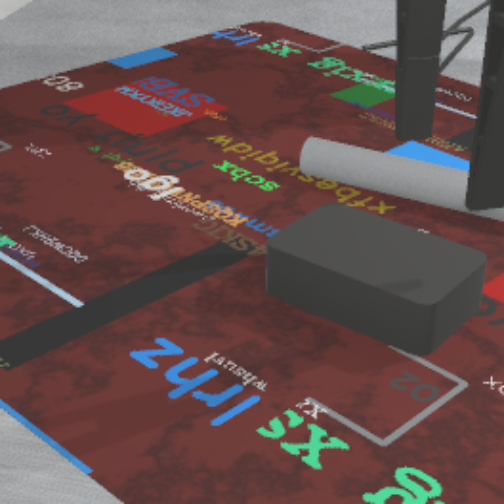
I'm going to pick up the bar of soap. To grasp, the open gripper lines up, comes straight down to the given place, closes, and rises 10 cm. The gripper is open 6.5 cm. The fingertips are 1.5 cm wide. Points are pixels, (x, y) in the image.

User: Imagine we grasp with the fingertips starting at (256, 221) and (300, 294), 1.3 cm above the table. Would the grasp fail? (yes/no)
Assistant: yes
